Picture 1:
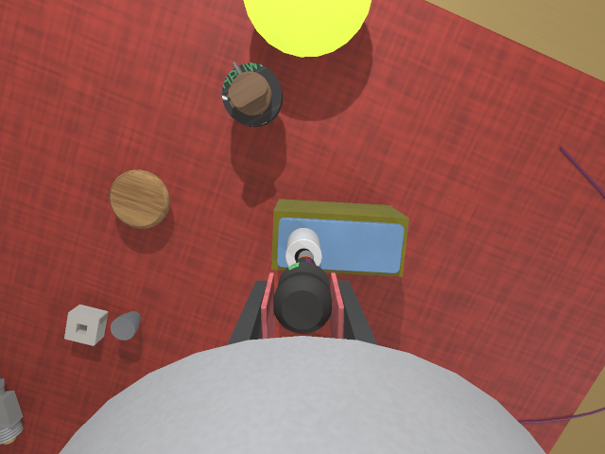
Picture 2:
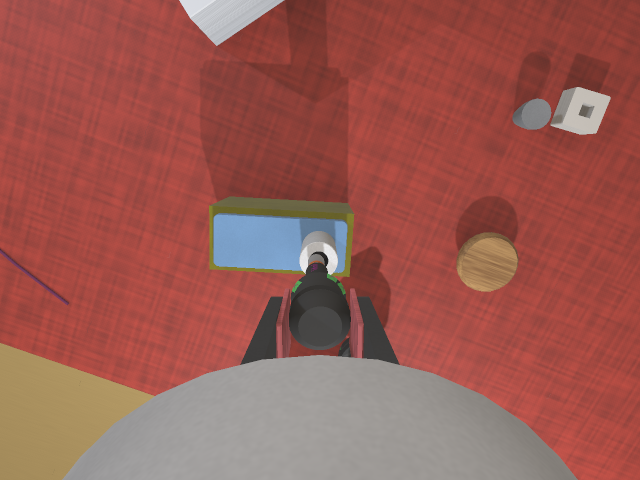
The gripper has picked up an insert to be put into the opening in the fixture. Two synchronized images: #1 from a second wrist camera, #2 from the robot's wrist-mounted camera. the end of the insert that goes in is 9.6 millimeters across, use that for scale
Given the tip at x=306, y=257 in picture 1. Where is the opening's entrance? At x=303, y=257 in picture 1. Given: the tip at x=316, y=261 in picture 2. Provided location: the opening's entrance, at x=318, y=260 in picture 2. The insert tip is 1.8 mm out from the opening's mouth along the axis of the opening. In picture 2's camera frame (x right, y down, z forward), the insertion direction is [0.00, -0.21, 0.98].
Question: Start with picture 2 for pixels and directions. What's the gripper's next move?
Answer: Swing the insert's rear end 2° nearer to the camera, pivoting on its tip. Shift the insert 1 mm to the right. Then slide it straight in.
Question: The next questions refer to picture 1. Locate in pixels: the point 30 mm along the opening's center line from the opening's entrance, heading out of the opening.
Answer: x=303, y=273
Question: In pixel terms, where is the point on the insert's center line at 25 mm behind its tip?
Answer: x=305, y=269
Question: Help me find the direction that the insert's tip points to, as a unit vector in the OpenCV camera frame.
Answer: [0.03, -0.18, 0.98]
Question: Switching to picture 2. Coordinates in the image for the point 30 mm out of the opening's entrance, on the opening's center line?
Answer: x=318, y=276
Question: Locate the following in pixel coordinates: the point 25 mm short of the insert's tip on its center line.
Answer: x=317, y=276
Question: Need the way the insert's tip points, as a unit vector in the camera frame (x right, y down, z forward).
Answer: [-0.03, -0.25, 0.97]
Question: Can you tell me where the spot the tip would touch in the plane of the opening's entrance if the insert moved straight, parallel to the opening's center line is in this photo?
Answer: x=316, y=261
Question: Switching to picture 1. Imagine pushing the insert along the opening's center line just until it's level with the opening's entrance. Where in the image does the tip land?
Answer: x=306, y=256
